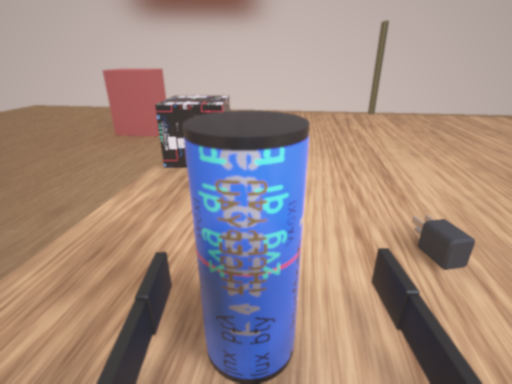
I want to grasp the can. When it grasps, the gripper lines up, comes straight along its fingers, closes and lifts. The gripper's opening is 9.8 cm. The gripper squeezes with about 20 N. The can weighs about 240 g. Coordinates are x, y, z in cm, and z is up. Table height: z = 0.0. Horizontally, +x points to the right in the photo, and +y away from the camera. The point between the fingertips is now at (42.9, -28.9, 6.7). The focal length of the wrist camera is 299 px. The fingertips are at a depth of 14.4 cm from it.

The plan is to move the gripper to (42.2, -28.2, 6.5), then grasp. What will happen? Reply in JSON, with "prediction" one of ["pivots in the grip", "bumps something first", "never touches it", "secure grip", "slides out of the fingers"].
{"prediction": "secure grip"}

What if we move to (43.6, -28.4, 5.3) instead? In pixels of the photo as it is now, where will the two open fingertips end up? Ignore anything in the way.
(189, 284) and (379, 281)

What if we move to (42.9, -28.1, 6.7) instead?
(173, 259) and (368, 256)

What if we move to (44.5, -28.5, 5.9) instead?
(205, 277) and (399, 273)

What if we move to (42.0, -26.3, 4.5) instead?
(169, 270) and (335, 267)
